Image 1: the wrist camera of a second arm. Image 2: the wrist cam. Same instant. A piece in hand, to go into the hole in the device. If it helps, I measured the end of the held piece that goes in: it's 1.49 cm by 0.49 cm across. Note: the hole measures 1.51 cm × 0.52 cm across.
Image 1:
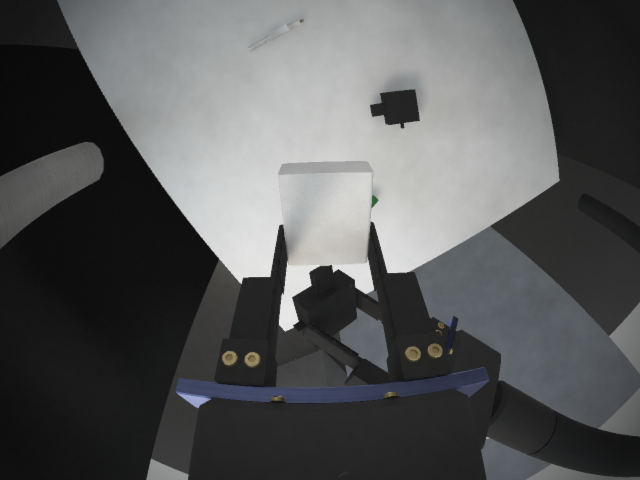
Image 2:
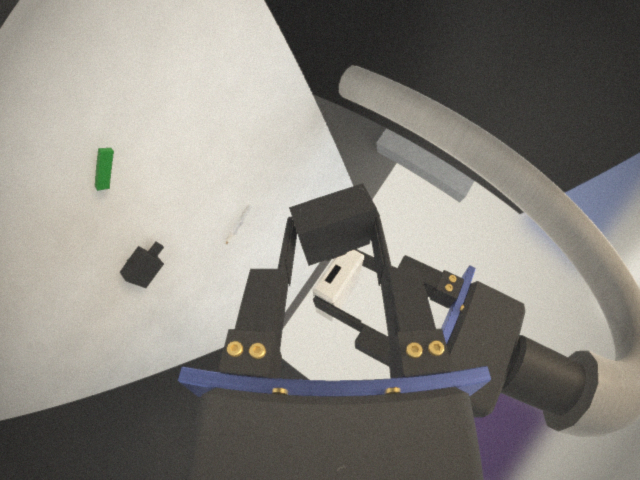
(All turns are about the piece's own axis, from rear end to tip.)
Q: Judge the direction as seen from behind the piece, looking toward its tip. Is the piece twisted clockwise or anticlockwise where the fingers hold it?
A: anticlockwise
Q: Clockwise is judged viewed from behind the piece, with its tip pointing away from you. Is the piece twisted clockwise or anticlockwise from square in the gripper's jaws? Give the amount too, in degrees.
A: anticlockwise, 20°
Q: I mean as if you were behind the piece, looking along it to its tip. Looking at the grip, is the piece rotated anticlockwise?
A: yes
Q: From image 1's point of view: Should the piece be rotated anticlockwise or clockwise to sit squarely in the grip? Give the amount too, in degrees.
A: anticlockwise, 20°
